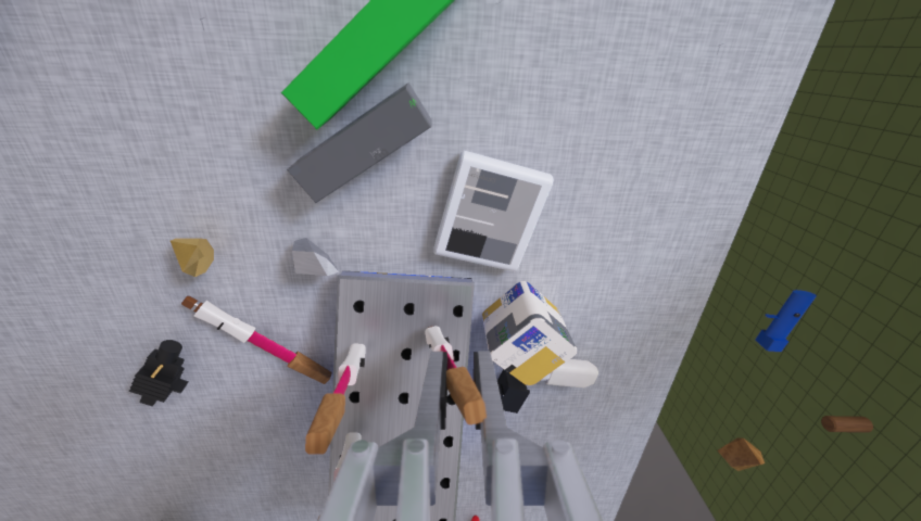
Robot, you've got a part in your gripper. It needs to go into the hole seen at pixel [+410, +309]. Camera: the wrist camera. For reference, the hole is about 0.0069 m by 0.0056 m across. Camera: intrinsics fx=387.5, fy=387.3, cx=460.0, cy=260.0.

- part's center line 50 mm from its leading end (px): (448, 363)
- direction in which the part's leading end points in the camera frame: [-0.22, -0.09, 0.97]
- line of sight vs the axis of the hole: 13°
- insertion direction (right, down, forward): [-0.11, -0.11, 0.99]

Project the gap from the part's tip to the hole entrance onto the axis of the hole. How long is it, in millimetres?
Can't tell exactly from nearly end-on: about 0 to 9 mm. A side view would help.
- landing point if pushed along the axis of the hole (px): (430, 331)

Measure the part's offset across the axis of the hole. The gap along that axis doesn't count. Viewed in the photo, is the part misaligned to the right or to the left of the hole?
Right

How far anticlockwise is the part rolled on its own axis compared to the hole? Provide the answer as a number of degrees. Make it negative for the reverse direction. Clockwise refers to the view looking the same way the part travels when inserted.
13

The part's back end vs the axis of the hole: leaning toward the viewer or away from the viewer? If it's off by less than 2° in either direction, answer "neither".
neither

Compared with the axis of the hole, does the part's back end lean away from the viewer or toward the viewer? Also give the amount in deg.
toward, 1°

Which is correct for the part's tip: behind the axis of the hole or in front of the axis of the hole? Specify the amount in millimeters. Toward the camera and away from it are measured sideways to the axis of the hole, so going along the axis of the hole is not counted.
behind, 12.4 mm
